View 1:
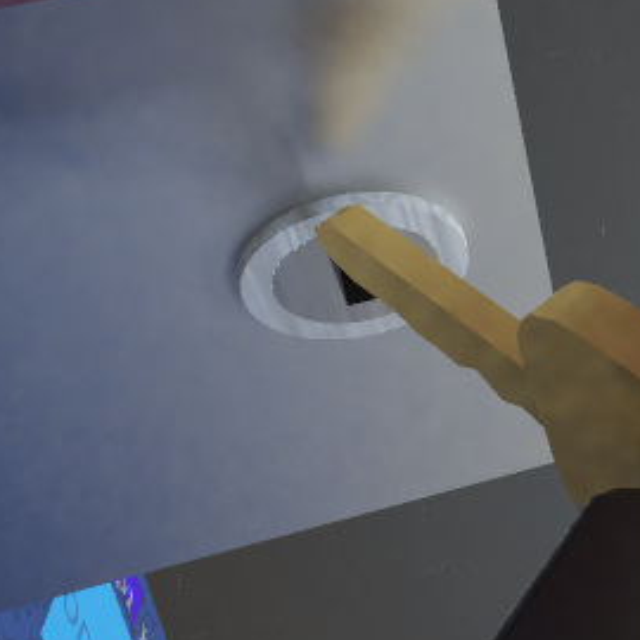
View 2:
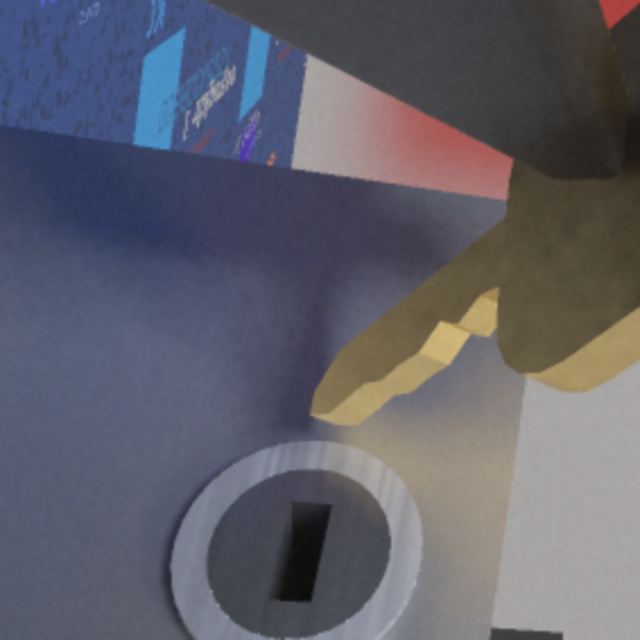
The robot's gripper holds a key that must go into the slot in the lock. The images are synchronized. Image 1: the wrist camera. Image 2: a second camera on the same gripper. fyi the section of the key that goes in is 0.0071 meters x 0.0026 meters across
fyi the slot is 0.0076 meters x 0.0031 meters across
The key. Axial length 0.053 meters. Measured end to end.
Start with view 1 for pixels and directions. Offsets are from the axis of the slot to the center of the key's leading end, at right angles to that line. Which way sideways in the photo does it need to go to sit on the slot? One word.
right
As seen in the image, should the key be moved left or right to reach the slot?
Right
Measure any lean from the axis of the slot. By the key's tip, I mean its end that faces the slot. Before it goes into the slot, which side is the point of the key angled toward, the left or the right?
It's angled toward the left.
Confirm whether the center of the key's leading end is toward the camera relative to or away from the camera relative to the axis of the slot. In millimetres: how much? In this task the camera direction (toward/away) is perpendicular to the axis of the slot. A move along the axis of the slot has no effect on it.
Toward, 10.4 mm
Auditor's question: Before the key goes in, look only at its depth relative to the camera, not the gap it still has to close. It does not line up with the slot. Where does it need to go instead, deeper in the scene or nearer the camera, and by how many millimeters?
Deeper in the scene, 10.4 mm
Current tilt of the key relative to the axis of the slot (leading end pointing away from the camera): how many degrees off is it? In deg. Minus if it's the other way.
14
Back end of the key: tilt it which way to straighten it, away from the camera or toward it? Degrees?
Away from the camera, 14°
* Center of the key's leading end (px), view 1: (331, 228)
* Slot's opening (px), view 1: (357, 275)
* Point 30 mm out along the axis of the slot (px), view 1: (433, 613)
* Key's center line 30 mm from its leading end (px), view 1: (610, 435)
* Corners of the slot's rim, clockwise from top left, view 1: (327, 253), (367, 244), (385, 296), (347, 305)
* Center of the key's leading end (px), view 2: (326, 408)
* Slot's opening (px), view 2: (300, 551)
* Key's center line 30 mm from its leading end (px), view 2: (568, 221)
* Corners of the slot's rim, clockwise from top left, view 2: (290, 501), (332, 504), (311, 603), (267, 600)
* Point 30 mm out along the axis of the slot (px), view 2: (295, 397)
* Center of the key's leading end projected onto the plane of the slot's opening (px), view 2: (326, 421)
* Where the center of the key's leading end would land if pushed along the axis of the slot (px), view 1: (325, 199)
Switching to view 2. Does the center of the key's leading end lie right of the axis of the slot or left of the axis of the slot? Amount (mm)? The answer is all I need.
Right, 2.0 mm
